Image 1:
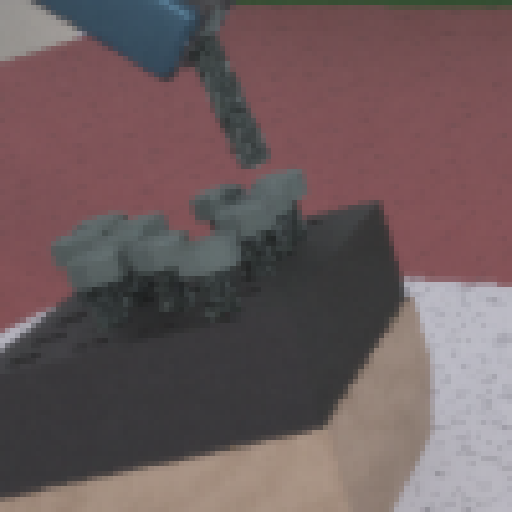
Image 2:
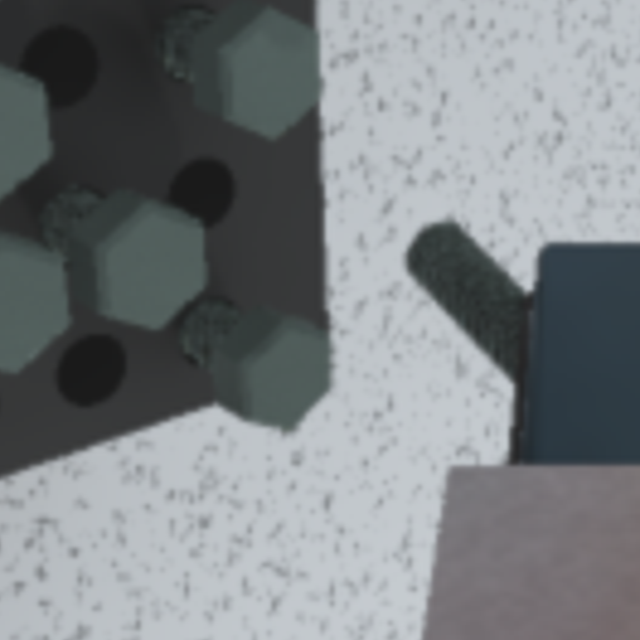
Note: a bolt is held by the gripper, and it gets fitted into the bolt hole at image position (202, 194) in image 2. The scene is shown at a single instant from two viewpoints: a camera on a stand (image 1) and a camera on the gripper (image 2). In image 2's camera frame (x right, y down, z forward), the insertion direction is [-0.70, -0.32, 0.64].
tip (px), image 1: [256, 160]
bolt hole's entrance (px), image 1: [243, 293]
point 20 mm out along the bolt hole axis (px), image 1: [219, 207]
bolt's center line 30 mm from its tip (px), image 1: [202, 45]
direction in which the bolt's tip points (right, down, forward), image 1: [0.38, 0.87, 0.31]
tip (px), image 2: [432, 248]
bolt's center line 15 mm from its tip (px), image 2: [511, 328]
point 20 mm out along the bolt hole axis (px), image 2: [302, 243]
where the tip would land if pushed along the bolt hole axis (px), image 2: [284, 180]
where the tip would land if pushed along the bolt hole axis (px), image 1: [290, 282]
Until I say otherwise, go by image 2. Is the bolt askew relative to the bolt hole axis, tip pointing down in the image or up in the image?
up
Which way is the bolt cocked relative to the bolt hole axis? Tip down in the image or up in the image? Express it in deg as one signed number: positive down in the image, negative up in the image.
-16.6
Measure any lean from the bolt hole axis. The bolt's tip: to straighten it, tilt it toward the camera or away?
Away, by 6.2°.
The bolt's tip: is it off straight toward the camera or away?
Toward, by 6.2°.
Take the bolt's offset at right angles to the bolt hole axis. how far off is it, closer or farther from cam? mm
farther, 10 mm
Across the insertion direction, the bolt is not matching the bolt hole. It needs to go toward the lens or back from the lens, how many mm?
Toward the lens, 10 mm.
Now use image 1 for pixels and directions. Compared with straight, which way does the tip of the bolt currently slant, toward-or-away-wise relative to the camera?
Away from the camera
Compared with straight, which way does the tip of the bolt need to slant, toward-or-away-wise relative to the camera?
Toward the camera
